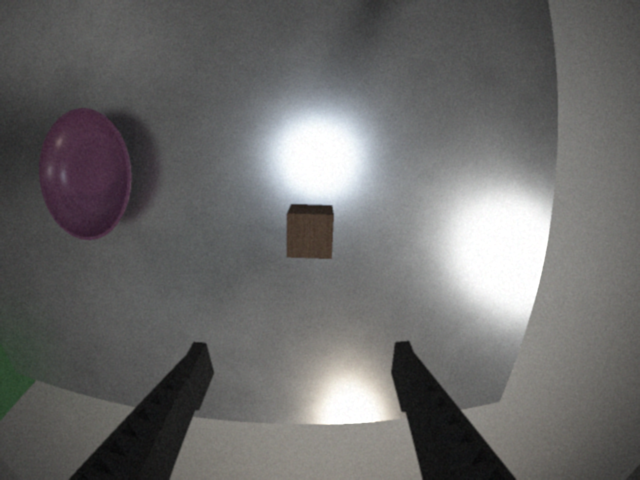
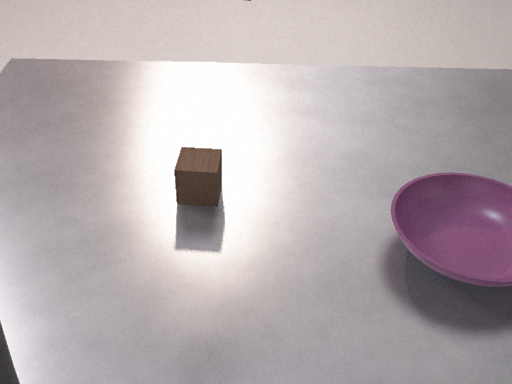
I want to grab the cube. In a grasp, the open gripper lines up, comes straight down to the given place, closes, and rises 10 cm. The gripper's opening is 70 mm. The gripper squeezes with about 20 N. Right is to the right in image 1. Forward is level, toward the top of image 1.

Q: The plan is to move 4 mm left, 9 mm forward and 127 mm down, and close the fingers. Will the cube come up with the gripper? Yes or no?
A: No

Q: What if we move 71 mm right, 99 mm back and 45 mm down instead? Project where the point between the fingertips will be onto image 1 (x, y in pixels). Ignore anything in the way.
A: [412, 422]

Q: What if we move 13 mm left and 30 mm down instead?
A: [274, 318]

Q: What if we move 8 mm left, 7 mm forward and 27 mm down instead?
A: [284, 308]

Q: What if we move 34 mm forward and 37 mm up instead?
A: [284, 352]

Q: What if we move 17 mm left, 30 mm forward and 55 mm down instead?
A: [269, 238]

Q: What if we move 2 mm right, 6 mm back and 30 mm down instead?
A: [308, 329]

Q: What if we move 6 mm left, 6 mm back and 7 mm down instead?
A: [287, 362]

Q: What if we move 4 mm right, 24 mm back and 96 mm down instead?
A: [314, 296]
